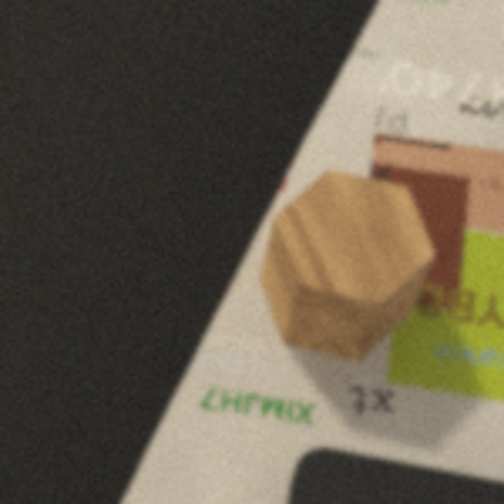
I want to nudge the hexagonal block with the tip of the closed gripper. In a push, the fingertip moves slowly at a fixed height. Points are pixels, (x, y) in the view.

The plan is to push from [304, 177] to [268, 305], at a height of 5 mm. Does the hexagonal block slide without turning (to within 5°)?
No

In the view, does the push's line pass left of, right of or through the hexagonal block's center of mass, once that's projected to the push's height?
Left of it

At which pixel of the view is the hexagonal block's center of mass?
[343, 266]

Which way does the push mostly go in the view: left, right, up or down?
down
